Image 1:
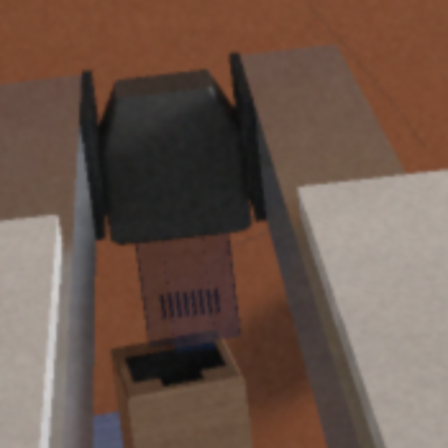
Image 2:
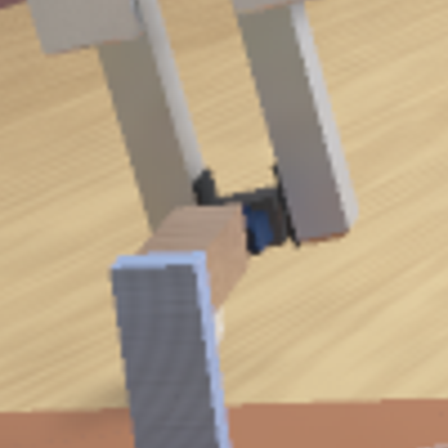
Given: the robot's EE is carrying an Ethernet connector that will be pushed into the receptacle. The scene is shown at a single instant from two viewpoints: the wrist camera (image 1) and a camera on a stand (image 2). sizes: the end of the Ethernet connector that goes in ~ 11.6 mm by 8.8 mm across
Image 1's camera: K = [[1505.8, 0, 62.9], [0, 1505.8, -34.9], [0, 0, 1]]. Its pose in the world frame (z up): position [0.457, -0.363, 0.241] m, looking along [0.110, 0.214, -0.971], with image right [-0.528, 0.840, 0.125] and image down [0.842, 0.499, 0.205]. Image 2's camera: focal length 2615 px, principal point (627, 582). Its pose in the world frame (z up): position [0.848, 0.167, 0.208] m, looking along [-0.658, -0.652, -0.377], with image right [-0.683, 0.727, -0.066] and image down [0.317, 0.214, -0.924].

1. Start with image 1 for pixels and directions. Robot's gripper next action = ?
Roll the Ethernet connector 8.8° anticlockwise, as seen from its back end. Move the Ethernet connector 2.8 mm to the left and 3.2 mm toward the viewer. Then guide it straight in.
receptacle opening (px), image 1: (174, 361)
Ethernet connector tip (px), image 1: (193, 331)
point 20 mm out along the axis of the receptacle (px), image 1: (155, 214)
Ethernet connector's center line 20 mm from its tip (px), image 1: (175, 184)
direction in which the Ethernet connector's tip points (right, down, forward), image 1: [0.13, 0.97, 0.22]
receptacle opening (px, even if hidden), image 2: (213, 236)
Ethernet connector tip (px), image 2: (231, 245)
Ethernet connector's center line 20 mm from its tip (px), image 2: (249, 222)
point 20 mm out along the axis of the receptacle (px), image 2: (231, 213)
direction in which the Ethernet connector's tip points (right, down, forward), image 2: [-0.06, 0.38, -0.92]
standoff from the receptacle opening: 2.3 mm
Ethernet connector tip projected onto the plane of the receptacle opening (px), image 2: (229, 248)
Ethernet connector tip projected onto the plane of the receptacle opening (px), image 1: (195, 347)
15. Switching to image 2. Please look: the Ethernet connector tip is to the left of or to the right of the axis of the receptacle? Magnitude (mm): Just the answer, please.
3.4 mm right
